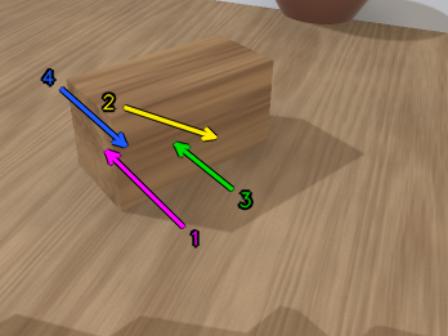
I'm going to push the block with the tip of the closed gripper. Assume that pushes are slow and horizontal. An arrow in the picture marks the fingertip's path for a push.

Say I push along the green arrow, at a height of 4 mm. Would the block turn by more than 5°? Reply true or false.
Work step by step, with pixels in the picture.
The push goes from (231, 188) to (176, 144).
In the picture, it goes mostly left.
The center of mass is at (175, 112). Projected to the push's height, it's at (176, 144).
The push's line passes through the center of mass.
Pushing left, through the center of mass, slides it with almost no turn.
Answer: false
